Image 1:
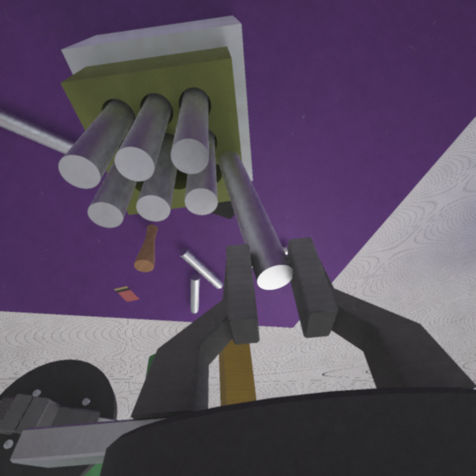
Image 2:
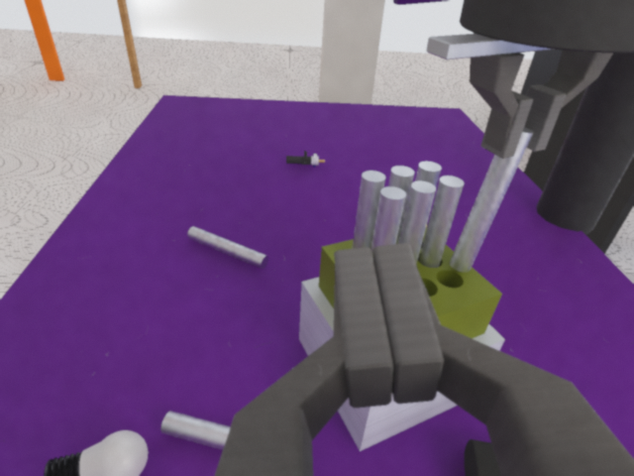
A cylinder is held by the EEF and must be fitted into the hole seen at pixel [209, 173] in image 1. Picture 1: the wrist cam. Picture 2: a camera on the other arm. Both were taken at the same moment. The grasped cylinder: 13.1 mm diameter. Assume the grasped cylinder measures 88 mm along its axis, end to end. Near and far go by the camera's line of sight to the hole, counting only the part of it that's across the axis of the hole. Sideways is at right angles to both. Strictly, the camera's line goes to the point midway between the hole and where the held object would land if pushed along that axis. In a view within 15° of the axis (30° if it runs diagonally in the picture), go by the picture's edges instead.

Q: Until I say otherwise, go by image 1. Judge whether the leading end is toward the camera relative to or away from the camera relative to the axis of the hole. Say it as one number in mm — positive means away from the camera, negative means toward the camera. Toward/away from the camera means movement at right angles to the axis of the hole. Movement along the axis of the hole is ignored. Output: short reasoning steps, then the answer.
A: Image 1: leading end at (229, 161), hole at (209, 173)
Image 2: leading end at (459, 265), hole at (449, 278)
Let g be the gap along the axis, d the offset away from image 1's camera, and s the offset to the right in image 1
s ≈ 12.7 mm
In image 1 it looks -7.2 mm out along the axis: 0.5 g + 0.86 d - 0.07 s = -7.2
In image 2 it looks 9.7 mm out along the axis: 0.79 g - 0.43 d + 0.44 s = 9.7
Solving: g = 0.9 mm, d = -7.9 mm
So: -7.9
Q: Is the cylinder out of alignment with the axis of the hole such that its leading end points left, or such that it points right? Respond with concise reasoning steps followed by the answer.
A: Leading end at (229, 161)
50 mm back along its center line: (249, 211)
If it were straight, that would be at (236, 214)
The difference has a component of 13.0 px right
At about 2.21 px/mm, that's 13.0 / 2.21 = 5.9 mm
Its rear end leans asin(5.9 / 50) = 7° that way, so its leading end points left
So: left
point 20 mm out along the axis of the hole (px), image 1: (209, 192)
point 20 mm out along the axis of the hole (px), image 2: (458, 252)
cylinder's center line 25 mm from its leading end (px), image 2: (474, 232)
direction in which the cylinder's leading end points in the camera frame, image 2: [-0.17, 0.83, 0.54]
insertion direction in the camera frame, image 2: [-0.07, 0.80, 0.59]
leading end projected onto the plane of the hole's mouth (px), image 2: (459, 266)
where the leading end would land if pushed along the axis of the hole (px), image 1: (229, 160)
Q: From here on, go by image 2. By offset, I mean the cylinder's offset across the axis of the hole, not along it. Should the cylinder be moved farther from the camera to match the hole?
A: No
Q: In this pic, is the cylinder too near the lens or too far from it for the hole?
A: Too far
